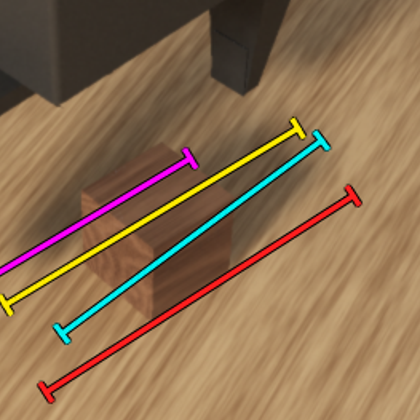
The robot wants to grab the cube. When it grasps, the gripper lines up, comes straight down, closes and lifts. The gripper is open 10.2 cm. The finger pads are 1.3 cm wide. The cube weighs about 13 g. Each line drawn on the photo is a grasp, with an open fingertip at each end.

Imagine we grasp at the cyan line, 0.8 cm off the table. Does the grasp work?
Yes.
